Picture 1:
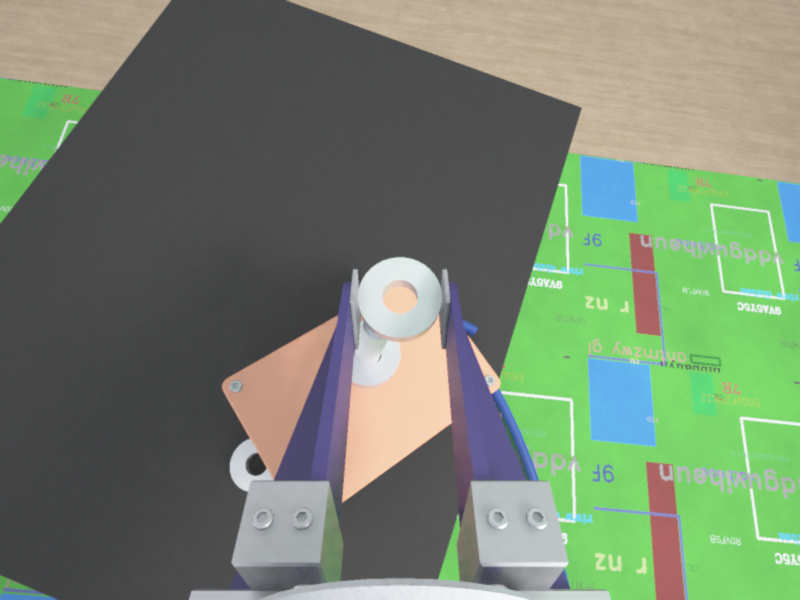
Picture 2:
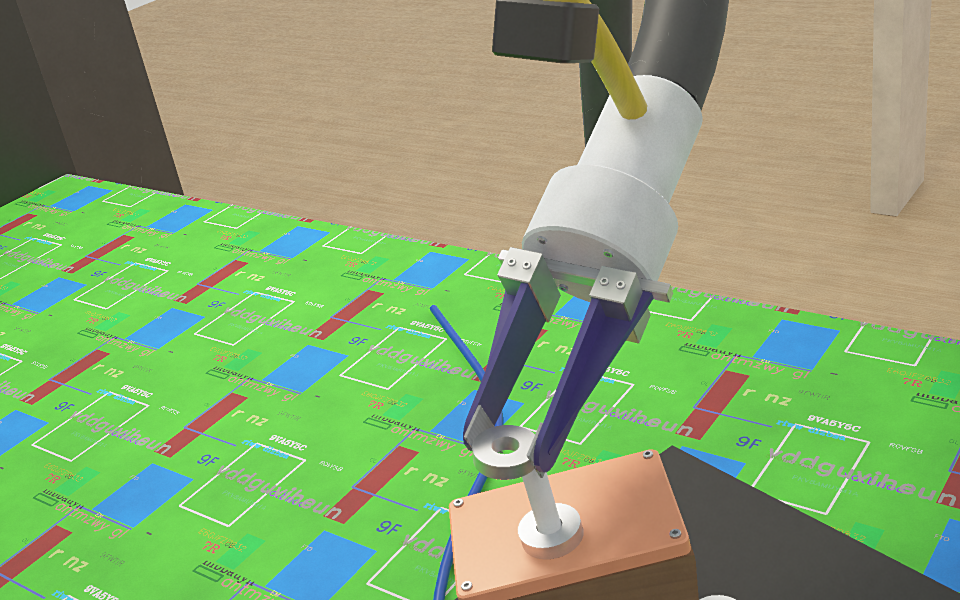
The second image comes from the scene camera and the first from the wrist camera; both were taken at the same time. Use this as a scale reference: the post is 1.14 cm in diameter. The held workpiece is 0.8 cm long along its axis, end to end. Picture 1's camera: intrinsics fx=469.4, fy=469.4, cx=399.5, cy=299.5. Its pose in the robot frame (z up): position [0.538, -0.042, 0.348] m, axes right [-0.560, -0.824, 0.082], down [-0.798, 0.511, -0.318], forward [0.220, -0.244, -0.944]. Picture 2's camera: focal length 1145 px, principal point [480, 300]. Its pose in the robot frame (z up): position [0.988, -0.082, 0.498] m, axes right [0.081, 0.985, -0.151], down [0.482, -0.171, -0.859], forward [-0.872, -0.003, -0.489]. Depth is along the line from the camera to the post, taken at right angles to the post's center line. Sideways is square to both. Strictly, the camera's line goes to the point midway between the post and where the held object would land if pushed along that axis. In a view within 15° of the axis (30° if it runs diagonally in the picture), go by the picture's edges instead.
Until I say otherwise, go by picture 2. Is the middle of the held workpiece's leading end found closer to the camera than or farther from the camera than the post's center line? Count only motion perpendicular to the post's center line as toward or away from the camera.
closer
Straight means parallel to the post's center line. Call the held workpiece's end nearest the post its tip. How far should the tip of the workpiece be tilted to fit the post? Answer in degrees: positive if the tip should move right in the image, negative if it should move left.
+10°
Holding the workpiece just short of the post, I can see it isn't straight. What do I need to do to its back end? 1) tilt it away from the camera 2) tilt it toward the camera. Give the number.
1
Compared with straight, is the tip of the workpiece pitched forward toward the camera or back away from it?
The tip is pitched back away from the camera.
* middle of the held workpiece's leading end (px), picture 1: [400, 302]
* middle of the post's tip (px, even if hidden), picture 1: [378, 323]
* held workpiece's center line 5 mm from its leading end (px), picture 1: [400, 298]
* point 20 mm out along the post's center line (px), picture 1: [386, 303]
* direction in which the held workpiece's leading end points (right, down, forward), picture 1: [0.00, 0.30, 0.95]
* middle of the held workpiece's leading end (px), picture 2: [506, 458]
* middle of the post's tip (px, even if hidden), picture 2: [529, 458]
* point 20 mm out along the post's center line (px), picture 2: [519, 423]
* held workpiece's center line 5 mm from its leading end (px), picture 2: [505, 450]
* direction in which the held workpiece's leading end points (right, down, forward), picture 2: [0.07, 0.86, 0.51]
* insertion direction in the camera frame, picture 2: [0.25, 0.84, 0.49]
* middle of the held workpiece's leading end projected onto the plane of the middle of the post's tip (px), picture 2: [508, 466]
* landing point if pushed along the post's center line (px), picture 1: [398, 306]
